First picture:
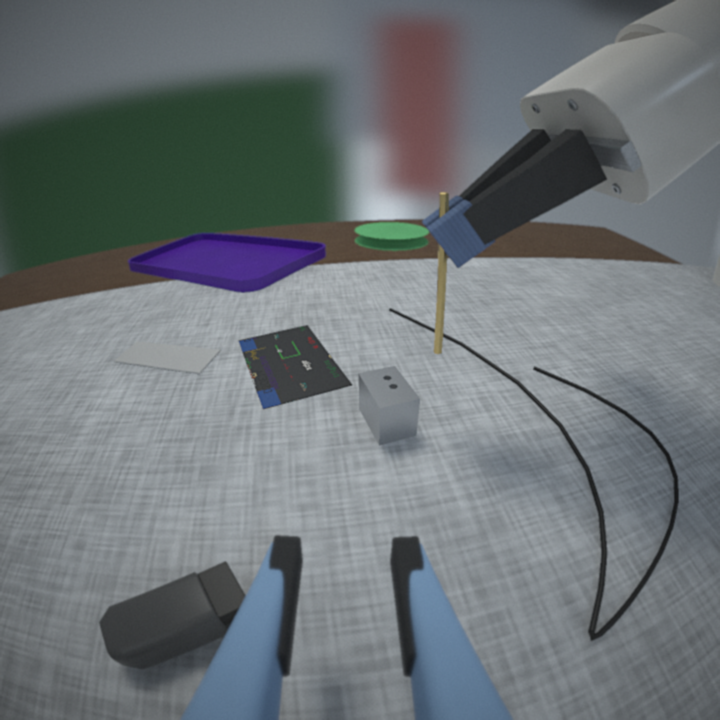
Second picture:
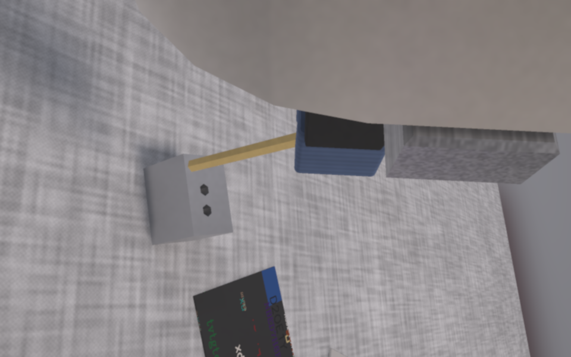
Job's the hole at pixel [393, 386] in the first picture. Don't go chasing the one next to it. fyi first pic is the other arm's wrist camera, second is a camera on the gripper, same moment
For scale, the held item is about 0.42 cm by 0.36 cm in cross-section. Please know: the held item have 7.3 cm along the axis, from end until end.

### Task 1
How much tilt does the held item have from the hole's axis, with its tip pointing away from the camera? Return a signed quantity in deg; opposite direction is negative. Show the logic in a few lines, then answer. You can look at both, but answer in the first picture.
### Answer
Tip at (437, 352)
50 mm back along its center line: (443, 247)
If it were straight, that would be at (446, 249)
The difference has a component of 1.9 px away from the camera
At about 0.64 px/mm, that's 1.9 / 0.64 = 3.0 mm
Its tail end leans asin(3.0 / 50) = 3° that way, so its tip points toward the camera
So: -3

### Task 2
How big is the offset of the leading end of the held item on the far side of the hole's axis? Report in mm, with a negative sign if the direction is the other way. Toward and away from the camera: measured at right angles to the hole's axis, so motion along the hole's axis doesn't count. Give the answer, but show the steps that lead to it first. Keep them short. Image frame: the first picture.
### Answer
The first picture: tip at (437, 352), hole at (393, 386)
The second picture: tip at (192, 165), hole at (204, 189)
Let g be the gap along the axis, d the offset away from the first picture's camera, and s the offset to the right in the first picture
s ≈ 19.9 mm
In the first picture it looks 16.6 mm out along the axis: 0.81 g + 0.59 d - 0.04 s = 16.6
In the second picture it looks -1.6 mm out along the axis: 0.71 g - 0.46 d - 0.54 s = -1.6
Solving: g = 16.9 mm, d = 6.2 mm
So: +6.2

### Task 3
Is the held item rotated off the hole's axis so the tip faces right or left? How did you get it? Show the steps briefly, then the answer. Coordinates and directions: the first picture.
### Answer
Tip at (437, 352)
50 mm back along its center line: (443, 247)
If it were straight, that would be at (446, 249)
The difference has a component of 3.2 px left
At about 2.38 px/mm, that's 3.2 / 2.38 = 1.3 mm
Its tail end leans asin(1.3 / 50) = 1° that way, so its tip points right
So: Right
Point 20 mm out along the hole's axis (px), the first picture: (394, 350)
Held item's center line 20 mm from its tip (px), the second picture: (238, 154)
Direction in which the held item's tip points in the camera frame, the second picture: [-0.79, 0.15, 0.59]
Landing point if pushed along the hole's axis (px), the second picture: (158, 177)
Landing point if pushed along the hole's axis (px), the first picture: (434, 382)

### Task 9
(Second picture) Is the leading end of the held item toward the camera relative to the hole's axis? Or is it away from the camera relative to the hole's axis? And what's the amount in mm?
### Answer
Toward, 18.7 mm

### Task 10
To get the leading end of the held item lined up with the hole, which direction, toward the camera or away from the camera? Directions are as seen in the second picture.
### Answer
Away
